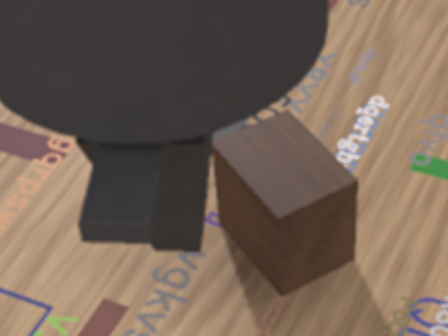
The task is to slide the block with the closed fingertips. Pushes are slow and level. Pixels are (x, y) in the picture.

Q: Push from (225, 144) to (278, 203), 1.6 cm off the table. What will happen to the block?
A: It slides along with almost no turn.
